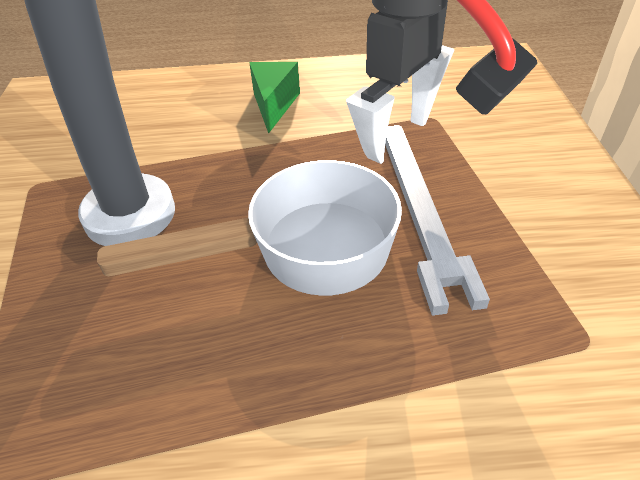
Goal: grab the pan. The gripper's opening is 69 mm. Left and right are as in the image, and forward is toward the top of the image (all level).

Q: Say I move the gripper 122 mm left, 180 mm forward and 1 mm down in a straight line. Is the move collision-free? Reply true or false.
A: true
